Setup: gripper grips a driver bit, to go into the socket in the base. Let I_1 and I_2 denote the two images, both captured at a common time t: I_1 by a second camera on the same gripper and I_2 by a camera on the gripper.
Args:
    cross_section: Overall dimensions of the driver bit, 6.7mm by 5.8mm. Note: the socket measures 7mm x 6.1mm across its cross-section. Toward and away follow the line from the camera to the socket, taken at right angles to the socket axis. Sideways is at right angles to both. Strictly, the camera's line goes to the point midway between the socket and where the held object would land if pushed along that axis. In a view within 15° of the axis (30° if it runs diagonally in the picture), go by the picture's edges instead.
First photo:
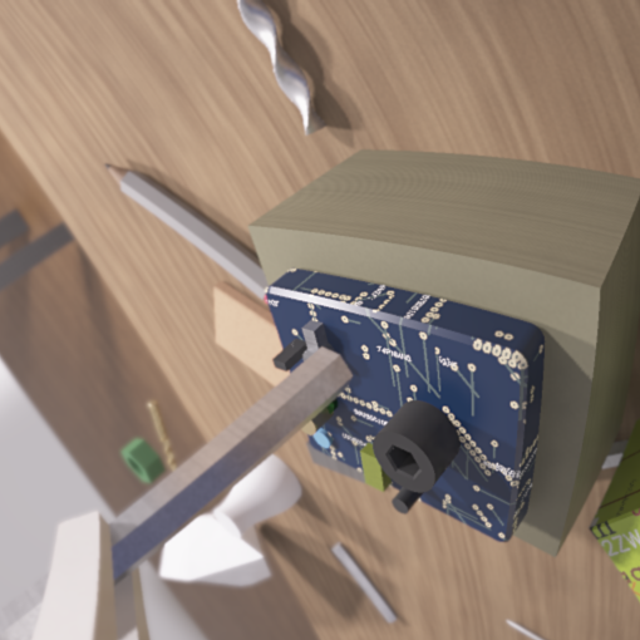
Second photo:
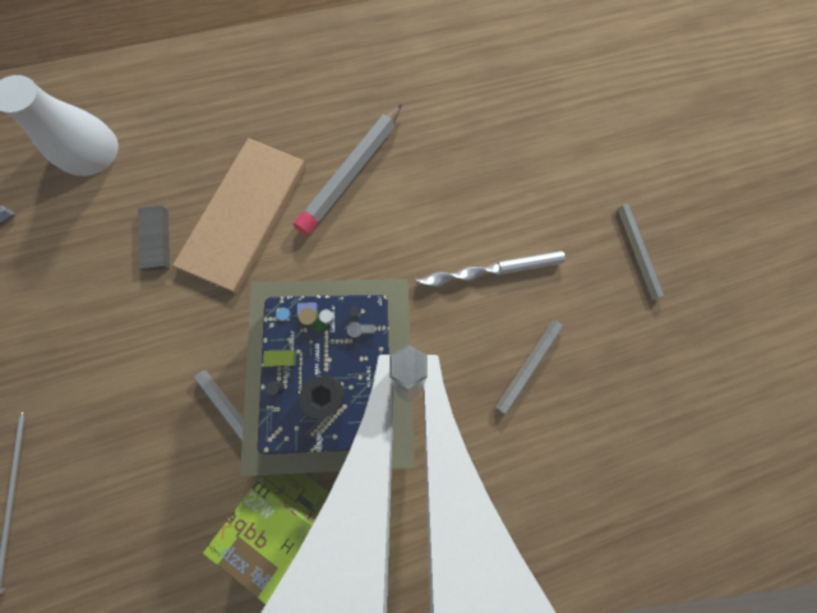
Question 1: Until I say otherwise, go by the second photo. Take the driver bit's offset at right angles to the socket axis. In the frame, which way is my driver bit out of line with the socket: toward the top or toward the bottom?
top
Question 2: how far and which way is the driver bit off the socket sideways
28.4 mm right
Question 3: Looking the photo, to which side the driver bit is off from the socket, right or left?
Right
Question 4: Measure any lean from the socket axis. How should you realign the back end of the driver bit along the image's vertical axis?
Tilt it down
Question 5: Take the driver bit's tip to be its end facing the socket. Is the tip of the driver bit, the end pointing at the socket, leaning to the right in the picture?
Yes
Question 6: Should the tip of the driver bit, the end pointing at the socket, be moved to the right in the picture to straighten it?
No
